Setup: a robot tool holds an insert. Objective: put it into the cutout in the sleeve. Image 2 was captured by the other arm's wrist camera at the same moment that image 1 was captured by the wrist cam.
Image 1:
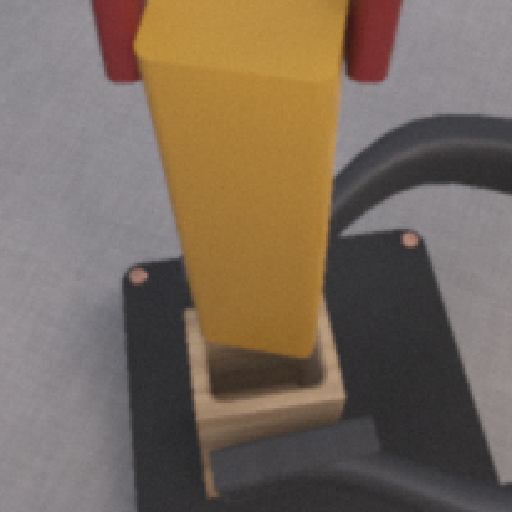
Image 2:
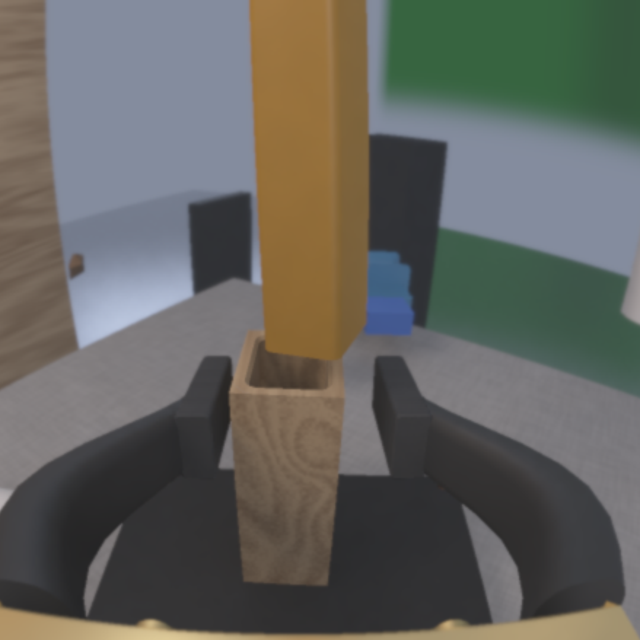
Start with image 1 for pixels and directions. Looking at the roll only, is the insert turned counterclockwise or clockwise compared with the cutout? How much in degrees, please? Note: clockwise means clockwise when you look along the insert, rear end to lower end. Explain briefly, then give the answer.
Across its lower end, its midline runs from [207, 301] to [317, 320]
Matched to the cutout, that would run from [206, 319] to [317, 302]
So it's rolled about 19° clockwise
Answer: Clockwise, 19°
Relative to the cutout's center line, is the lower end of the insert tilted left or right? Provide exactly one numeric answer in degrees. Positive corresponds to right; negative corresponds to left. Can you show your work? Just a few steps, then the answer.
Lower end at [261, 311]
50 mm back along its center line: [256, 211]
If it were straight, that would be at [265, 196]
The difference has a component of 9.1 px left
At about 5.46 px/mm, that's 9.1 / 5.46 = 1.7 mm
Its rear end leans asin(1.7 / 50) = 2° that way, so its lower end points right
Answer: 2
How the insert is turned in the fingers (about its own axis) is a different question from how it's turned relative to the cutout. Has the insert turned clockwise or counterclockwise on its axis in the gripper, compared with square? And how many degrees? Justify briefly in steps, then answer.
Across its lower end, its midline runs from [207, 301] to [317, 320]
Square in the fingers, that would run from [205, 311] to [318, 310]
So it's rolled about 11° clockwise
Answer: Clockwise, 11°
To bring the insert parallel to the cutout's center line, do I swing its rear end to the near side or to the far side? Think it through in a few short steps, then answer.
If it were straight, the insert would be seen about 24° from end-on
It's seen about 21° from end-on
Its rear end leans 24 - 21 = 3° to the near side, so its lower end points to the far side
Answer: Far side
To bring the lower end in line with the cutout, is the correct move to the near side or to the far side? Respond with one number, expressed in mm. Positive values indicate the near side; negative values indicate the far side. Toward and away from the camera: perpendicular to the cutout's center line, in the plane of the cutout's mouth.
6.7
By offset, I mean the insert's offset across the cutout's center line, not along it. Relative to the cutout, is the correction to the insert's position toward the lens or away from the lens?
Toward the lens
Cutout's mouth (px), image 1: [262, 352]
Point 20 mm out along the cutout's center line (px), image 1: [263, 316]
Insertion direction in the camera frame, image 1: [0.00, 0.62, 0.79]
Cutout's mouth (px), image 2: [290, 359]
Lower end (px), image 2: [318, 334]
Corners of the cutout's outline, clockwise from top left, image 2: [259, 335], [327, 338], [328, 388], [247, 385]
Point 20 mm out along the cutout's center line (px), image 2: [292, 284]
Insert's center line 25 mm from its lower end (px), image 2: [317, 232]
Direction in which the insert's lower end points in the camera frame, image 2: [0.03, 0.87, 0.49]
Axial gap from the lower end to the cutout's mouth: 7.8 mm
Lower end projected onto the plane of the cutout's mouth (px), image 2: [317, 362]
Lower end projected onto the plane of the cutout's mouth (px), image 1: [261, 324]
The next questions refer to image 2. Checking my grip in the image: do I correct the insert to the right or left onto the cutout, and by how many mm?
Left, 6.7 mm
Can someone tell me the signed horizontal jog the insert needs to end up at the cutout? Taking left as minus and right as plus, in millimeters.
-6.7 mm
